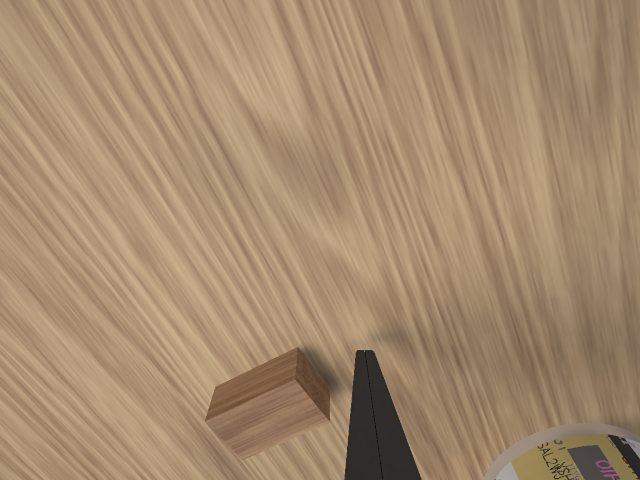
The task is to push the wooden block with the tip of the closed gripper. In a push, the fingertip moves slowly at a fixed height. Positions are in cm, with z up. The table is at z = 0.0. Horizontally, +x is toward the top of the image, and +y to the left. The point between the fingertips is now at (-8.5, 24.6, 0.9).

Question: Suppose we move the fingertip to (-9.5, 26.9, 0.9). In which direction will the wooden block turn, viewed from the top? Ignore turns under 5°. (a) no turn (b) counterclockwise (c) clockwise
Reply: b
